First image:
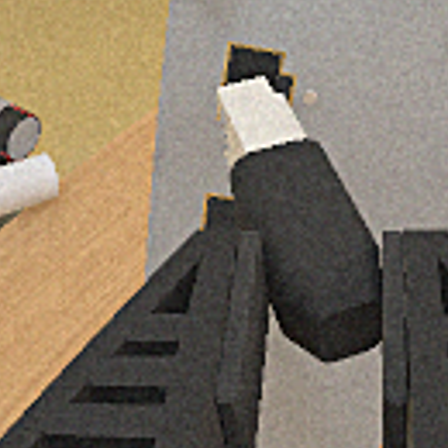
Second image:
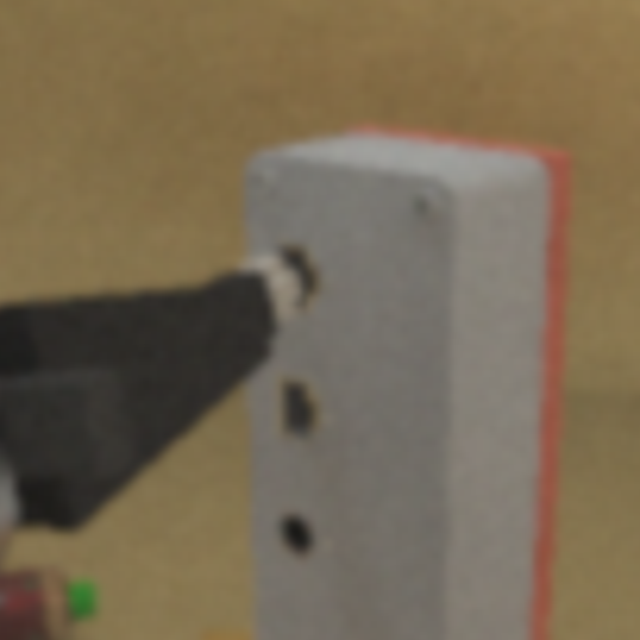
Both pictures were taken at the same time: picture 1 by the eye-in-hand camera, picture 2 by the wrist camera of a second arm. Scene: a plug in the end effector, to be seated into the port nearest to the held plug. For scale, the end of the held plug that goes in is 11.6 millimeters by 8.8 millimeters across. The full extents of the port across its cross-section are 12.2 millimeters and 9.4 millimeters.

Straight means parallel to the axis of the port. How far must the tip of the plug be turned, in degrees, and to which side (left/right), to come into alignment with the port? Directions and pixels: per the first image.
23 degrees, right
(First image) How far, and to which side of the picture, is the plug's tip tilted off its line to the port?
23° to the left
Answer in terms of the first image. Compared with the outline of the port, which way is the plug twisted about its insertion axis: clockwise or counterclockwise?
It's twisted counterclockwise.
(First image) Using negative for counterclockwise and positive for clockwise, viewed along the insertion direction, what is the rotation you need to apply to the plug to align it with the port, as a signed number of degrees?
+13°
